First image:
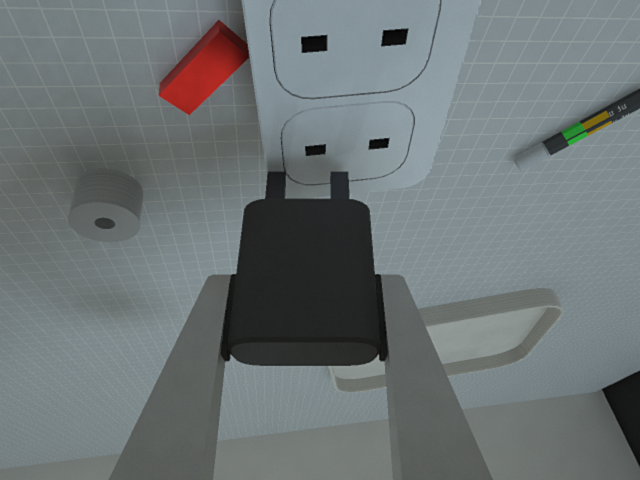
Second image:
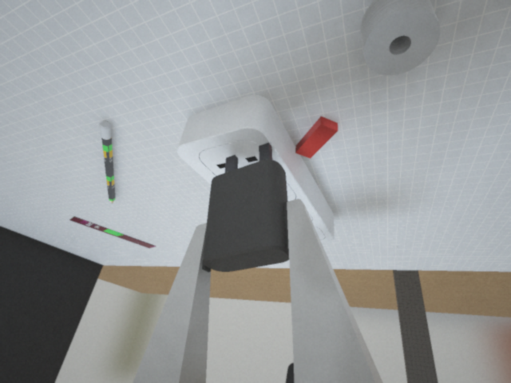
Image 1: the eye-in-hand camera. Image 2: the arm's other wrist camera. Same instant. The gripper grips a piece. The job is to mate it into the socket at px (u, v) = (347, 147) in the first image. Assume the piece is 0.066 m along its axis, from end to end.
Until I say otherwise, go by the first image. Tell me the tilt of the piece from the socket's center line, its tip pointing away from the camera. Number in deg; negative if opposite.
1

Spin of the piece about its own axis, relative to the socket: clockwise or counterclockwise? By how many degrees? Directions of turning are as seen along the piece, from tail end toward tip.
0°

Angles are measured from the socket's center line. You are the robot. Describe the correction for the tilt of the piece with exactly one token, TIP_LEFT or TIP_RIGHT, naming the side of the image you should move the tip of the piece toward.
TIP_LEFT

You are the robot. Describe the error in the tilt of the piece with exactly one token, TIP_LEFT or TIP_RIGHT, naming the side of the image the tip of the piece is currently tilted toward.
TIP_RIGHT

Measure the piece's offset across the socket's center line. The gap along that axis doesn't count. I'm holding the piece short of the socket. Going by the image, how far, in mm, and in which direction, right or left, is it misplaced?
15.3 mm, left

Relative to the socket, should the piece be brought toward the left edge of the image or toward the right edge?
It should be brought toward the right edge.

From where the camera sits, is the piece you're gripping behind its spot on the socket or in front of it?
Behind
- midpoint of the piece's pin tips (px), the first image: (308, 174)
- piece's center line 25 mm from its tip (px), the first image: (306, 231)
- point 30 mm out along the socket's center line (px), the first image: (364, 216)
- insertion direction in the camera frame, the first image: [-0.14, -0.82, 0.56]
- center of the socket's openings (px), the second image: (236, 162)
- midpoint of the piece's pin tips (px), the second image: (248, 151)
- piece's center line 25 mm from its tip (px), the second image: (247, 186)
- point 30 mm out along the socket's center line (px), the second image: (228, 204)
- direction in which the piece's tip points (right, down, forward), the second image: [0.00, -0.83, 0.56]
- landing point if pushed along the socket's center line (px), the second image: (248, 149)
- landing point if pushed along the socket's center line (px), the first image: (307, 170)

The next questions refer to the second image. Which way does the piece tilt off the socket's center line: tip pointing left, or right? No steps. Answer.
left

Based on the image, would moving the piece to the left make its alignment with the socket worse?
No
